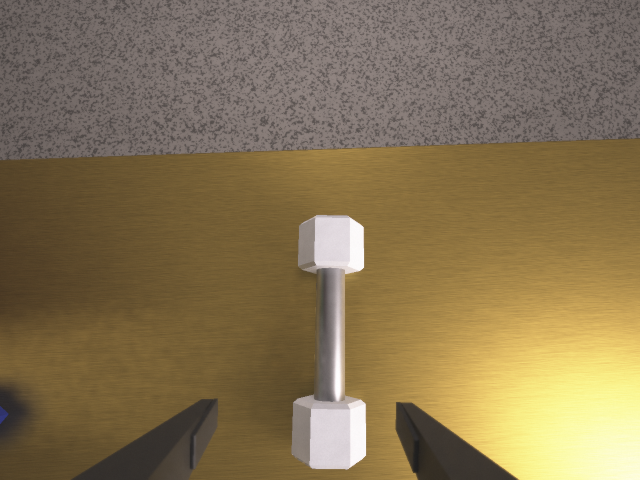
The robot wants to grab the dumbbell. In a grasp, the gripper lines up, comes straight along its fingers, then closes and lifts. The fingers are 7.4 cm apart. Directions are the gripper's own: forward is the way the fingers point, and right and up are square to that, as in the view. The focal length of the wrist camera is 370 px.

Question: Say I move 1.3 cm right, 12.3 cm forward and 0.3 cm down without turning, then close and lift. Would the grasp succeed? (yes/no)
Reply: no

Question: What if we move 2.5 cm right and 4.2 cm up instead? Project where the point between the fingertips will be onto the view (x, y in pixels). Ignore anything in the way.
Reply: (370, 314)

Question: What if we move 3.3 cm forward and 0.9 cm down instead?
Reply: (308, 400)
